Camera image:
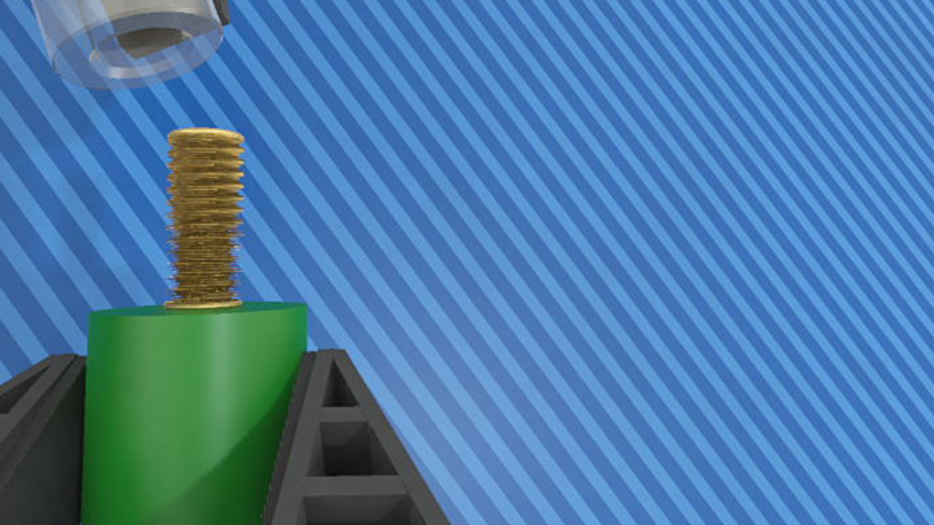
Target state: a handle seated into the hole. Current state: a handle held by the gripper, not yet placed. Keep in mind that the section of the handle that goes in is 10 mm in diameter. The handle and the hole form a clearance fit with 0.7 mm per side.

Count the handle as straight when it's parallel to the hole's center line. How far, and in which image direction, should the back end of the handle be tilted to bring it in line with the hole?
19° to the right

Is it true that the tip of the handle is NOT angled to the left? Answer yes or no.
yes

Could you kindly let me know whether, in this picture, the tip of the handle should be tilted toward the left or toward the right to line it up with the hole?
The tip should be tilted toward the left.

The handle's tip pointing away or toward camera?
toward

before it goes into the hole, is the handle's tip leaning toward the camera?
yes

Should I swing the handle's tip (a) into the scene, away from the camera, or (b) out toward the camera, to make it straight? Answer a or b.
a

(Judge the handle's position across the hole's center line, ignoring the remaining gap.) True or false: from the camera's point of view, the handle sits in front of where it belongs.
False

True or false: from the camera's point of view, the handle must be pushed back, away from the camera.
False

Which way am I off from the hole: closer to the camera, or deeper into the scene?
Deeper into the scene.

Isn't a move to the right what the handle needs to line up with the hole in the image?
No

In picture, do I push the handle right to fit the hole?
No

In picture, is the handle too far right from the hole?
Yes
